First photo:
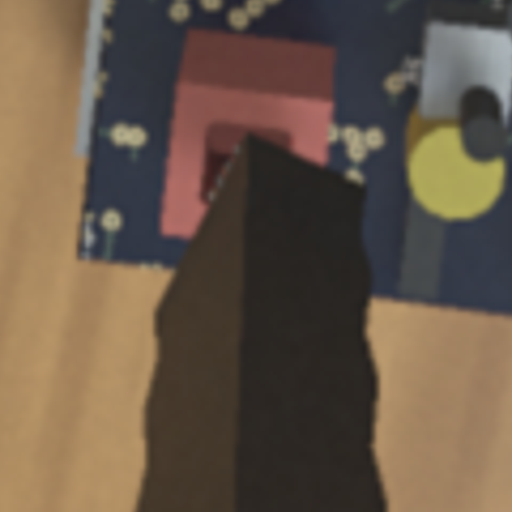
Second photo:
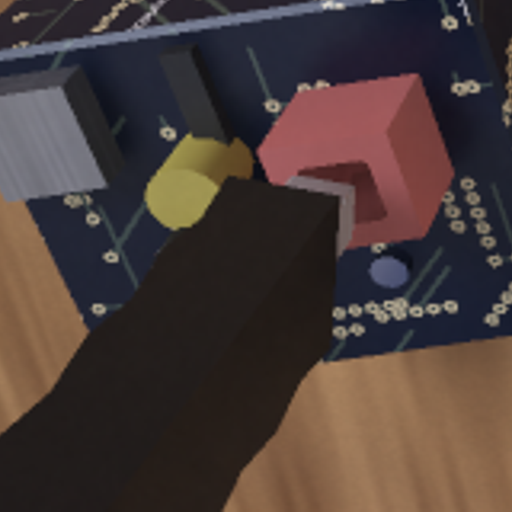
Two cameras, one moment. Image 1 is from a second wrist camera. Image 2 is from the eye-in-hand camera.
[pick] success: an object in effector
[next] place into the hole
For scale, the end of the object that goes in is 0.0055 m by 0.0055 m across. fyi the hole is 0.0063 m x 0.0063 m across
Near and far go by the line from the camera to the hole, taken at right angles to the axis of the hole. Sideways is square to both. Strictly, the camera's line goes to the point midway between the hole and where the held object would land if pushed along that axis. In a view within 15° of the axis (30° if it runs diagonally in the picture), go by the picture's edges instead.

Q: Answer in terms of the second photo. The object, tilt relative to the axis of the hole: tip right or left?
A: right

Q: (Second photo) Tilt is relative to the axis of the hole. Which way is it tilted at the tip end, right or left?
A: right

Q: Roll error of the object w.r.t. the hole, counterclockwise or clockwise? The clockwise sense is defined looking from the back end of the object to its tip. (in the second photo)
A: clockwise

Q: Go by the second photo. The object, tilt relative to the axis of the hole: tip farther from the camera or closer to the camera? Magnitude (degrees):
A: farther, 1.5°

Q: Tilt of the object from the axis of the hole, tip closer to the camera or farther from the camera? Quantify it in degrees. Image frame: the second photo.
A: farther, 1.5°
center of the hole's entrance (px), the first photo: x=246, y=168
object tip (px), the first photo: x=261, y=180
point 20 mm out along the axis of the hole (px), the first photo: x=224, y=347
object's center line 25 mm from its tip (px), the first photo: x=254, y=456
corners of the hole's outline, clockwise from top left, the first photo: x=207, y=119, x=294, y=131, x=285, y=216, x=198, y=204
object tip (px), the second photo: x=322, y=206
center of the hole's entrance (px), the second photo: x=342, y=194
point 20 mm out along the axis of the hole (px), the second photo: x=236, y=381
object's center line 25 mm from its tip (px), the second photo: x=150, y=435
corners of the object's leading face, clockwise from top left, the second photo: x=291, y=172, x=357, y=184, x=353, y=239, x=289, y=227
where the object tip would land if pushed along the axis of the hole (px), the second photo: x=328, y=196
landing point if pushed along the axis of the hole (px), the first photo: x=262, y=171

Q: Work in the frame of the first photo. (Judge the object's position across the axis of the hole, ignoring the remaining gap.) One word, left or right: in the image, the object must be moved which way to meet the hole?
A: left
